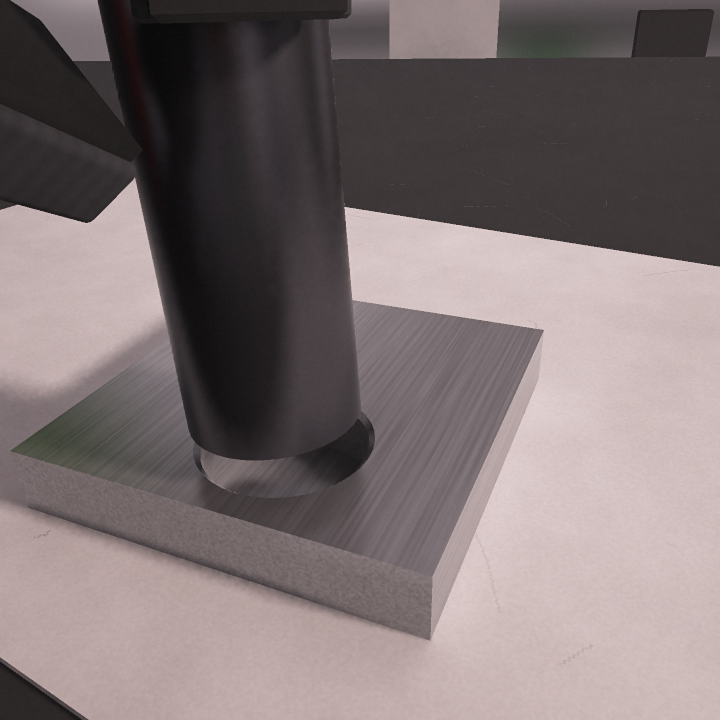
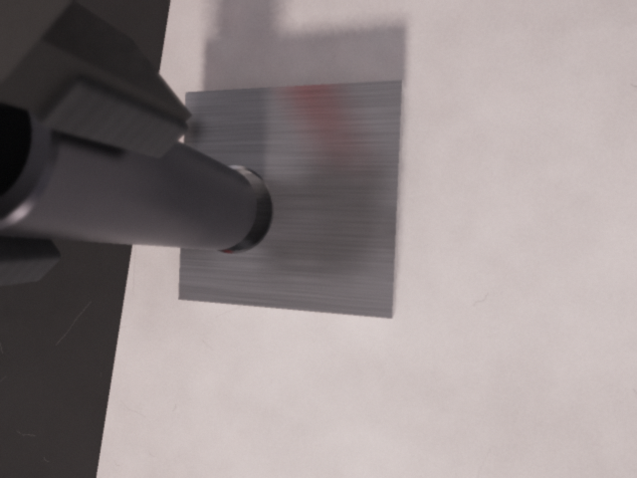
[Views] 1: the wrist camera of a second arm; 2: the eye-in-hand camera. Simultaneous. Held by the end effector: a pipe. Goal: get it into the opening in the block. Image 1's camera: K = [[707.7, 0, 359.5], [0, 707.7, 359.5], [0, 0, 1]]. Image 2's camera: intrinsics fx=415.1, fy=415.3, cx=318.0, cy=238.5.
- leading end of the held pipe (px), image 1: (275, 411)
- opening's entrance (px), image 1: (284, 438)
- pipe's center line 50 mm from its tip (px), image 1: (233, 126)
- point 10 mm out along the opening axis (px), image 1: (280, 394)
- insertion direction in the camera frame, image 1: [0.03, 0.87, 0.49]
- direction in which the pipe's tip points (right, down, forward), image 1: [0.07, 0.89, 0.44]
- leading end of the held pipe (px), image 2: (217, 208)
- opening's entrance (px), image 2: (232, 209)
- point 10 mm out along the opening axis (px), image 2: (220, 207)
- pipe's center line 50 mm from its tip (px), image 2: (126, 182)
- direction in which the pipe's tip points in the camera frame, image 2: [0.23, 0.06, 0.97]
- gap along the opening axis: 7.7 mm
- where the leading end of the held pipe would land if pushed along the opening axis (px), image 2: (227, 209)
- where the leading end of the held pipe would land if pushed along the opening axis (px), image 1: (278, 445)

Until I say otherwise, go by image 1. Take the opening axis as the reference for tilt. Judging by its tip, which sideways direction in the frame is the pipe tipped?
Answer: Right

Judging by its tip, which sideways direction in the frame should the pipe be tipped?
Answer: Left

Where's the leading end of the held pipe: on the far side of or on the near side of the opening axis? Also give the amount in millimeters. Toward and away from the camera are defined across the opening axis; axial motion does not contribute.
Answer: near side, 2.0 mm

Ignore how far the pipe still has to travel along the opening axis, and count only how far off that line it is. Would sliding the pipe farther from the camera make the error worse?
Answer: No

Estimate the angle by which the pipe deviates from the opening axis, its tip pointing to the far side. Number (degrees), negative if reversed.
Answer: -3

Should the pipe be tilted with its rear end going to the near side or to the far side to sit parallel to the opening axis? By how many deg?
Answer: near side, 3°

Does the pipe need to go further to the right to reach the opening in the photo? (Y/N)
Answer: Y

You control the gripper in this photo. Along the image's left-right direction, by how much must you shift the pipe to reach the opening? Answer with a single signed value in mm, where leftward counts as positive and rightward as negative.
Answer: -1.2 mm
